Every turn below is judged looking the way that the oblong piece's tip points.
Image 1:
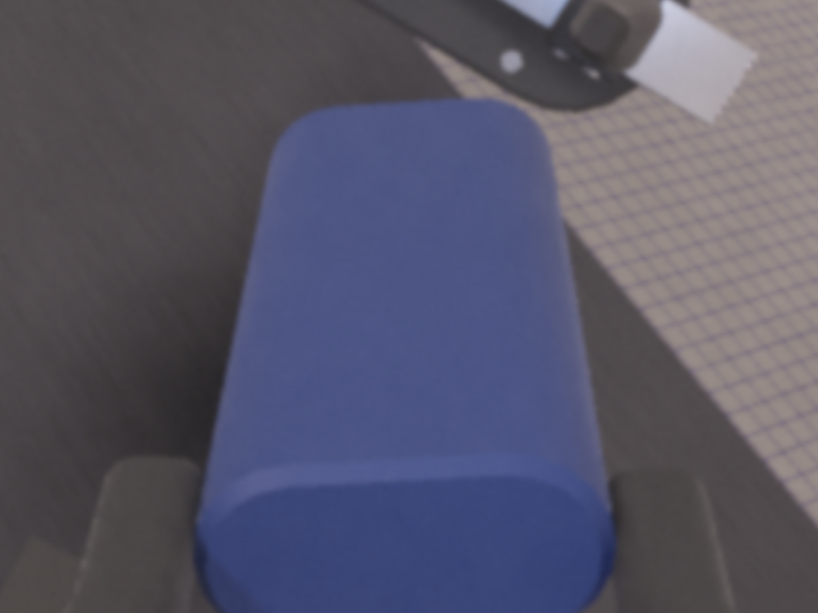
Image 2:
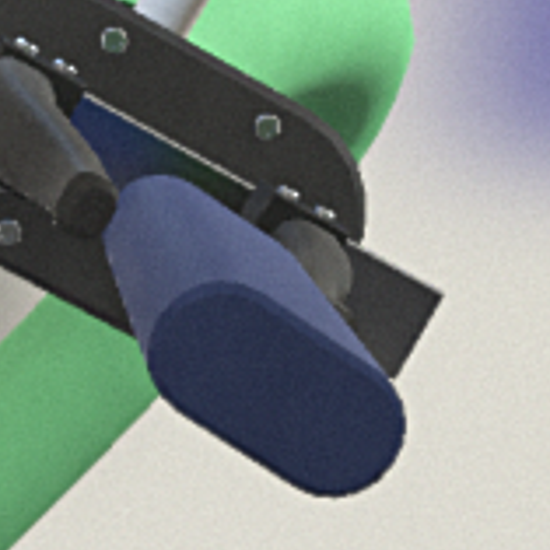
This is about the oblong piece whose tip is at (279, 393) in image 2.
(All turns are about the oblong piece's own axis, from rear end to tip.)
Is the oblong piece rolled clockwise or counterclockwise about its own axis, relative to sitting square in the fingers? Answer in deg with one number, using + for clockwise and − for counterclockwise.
-5

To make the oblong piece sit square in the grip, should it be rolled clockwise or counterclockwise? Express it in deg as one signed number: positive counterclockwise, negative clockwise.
-5
